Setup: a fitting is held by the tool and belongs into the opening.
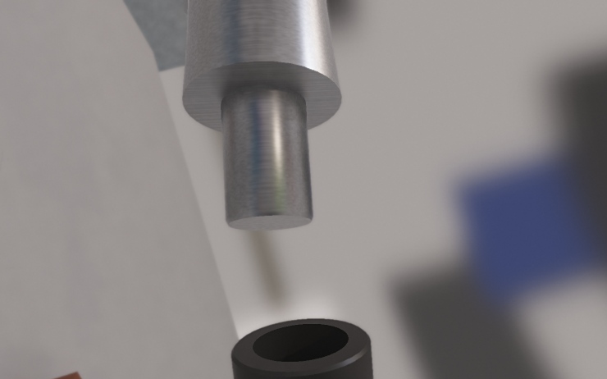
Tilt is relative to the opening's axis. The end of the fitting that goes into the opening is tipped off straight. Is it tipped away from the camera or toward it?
toward
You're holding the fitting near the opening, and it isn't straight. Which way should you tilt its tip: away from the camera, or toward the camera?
away
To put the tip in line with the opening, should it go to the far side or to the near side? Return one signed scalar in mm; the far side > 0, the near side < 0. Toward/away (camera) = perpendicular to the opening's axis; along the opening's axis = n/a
-0.4
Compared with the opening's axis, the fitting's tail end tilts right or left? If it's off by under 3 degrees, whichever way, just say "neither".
neither
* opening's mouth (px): (300, 340)
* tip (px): (270, 223)
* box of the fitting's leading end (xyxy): [228, 215, 311, 230]
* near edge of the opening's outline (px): (304, 361)
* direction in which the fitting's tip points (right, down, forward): [0.06, 0.99, -0.11]
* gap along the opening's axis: 16.5 mm
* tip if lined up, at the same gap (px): (289, 222)
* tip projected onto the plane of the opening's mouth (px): (282, 341)
